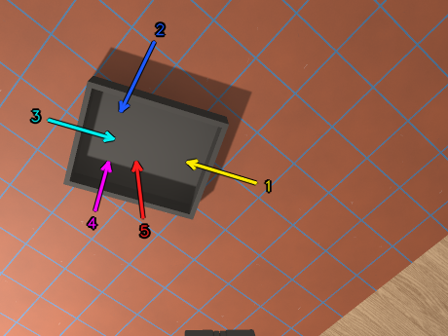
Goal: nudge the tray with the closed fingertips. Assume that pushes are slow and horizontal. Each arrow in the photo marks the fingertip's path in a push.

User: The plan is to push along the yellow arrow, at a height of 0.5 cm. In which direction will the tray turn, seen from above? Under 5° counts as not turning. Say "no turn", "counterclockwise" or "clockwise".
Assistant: no turn
